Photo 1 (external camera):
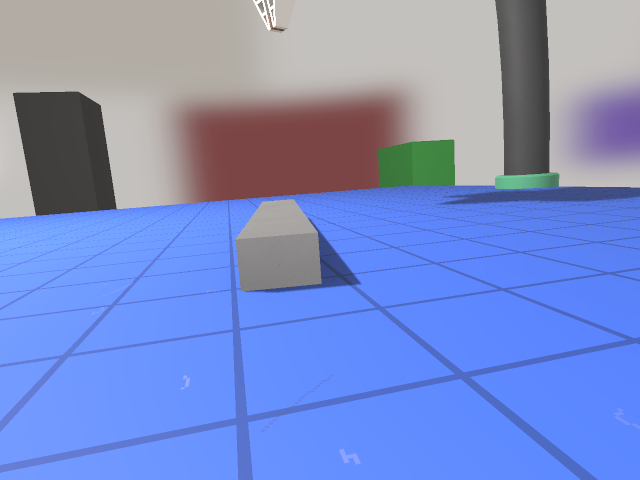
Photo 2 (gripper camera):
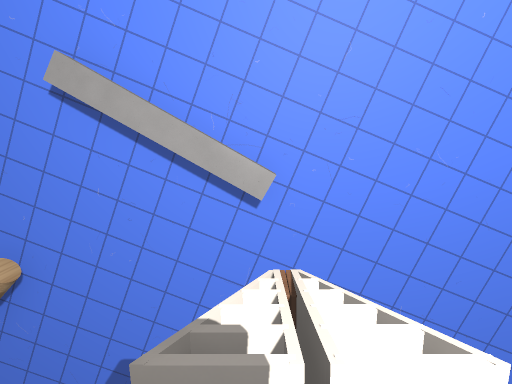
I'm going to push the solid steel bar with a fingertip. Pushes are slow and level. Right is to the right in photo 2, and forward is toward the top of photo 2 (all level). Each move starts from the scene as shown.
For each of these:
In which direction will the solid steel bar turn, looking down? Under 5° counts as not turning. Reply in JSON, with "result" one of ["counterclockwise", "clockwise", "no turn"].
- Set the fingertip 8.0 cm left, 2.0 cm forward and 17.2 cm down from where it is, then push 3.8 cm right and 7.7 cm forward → {"result": "counterclockwise"}
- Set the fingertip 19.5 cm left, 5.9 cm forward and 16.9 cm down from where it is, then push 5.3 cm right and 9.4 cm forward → {"result": "clockwise"}
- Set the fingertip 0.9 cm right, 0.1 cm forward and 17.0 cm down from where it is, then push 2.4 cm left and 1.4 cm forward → {"result": "no turn"}
